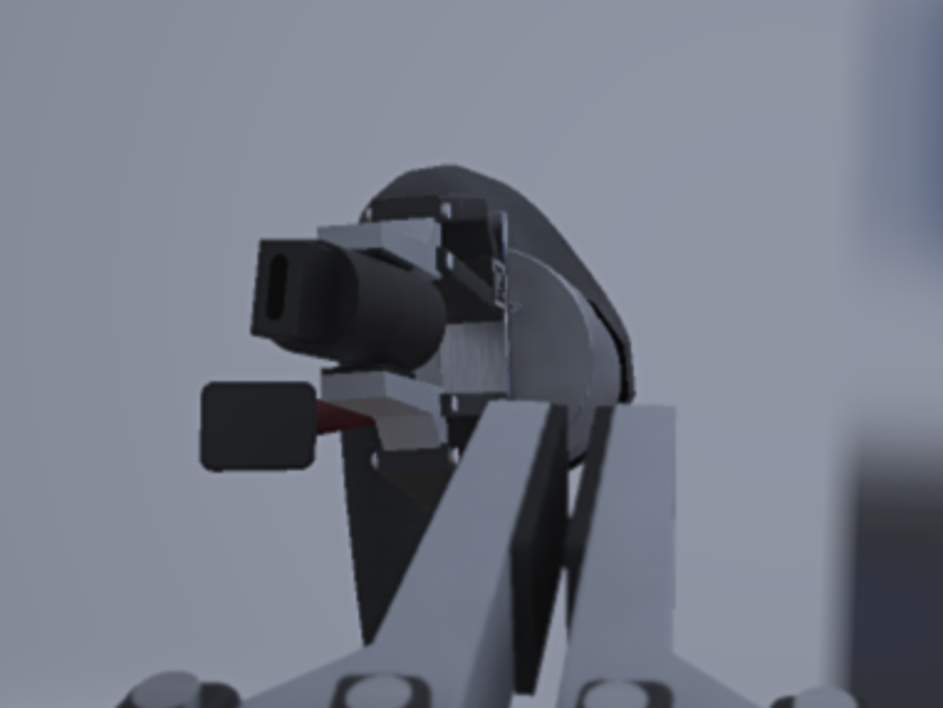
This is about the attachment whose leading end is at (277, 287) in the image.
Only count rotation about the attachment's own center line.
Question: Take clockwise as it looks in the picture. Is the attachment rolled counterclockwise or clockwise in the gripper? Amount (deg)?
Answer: clockwise, 6.6 degrees

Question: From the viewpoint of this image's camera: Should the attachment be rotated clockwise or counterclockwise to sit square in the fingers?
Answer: counterclockwise

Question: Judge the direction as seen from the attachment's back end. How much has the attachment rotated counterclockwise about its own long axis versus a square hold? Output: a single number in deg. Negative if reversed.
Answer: +6.6
